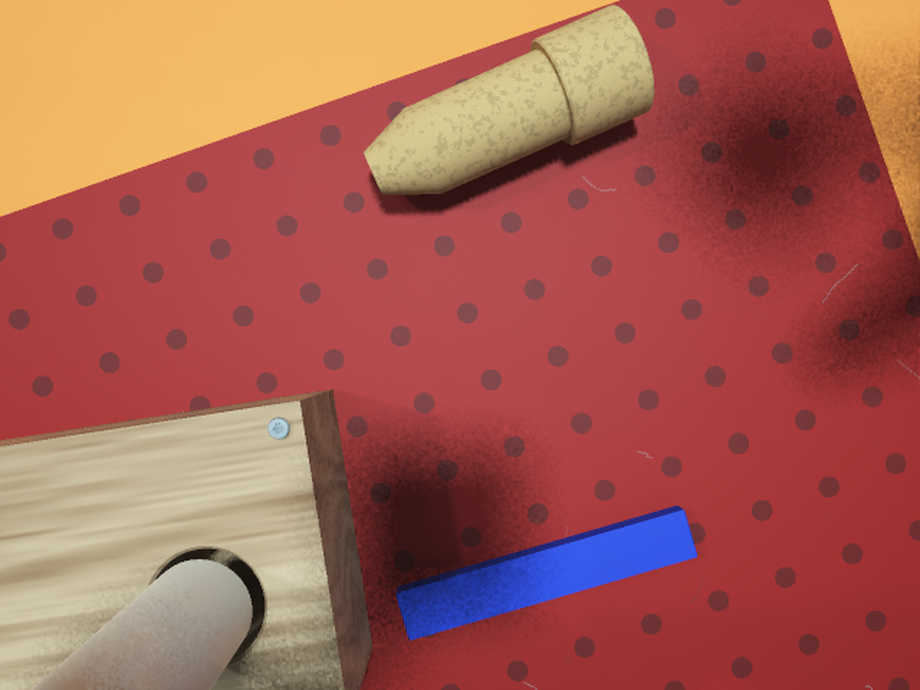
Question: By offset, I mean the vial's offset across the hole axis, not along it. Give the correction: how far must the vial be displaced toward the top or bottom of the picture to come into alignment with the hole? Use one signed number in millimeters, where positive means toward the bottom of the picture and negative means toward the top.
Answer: +1.0 mm

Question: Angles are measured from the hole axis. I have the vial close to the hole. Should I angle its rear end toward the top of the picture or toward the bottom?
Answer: Top
